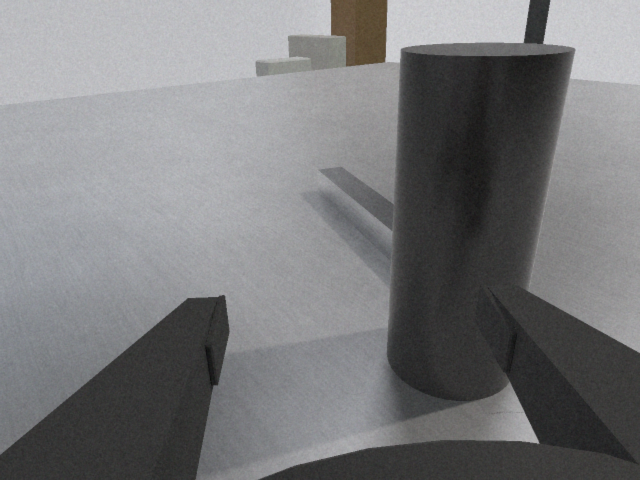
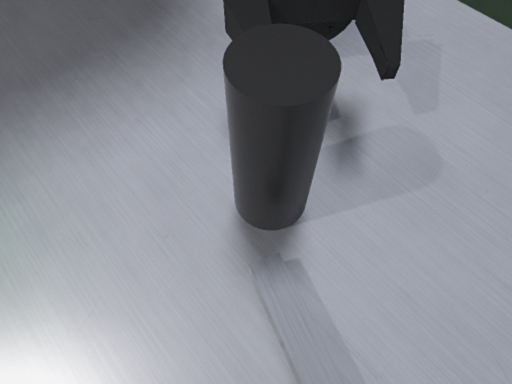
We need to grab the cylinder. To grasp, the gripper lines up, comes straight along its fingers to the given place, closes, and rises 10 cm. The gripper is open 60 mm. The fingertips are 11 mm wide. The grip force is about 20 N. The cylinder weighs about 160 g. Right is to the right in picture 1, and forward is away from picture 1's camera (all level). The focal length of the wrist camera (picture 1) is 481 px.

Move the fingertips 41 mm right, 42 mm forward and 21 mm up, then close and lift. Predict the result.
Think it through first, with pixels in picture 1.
Open fingertips: (380, 172) and (578, 165)
Their height above the table: 75 mm
Way in: clear.
The fingers overlap it by 18 mm from their tips.
Width at the pads: 44 mm
Once gripped, the pads press on it about 15° from head-on.
Weight: about 160 g
Center of mass: (463, 225)
The pads can hold that.
Answer: It's held firmly, and lifts cleanly.
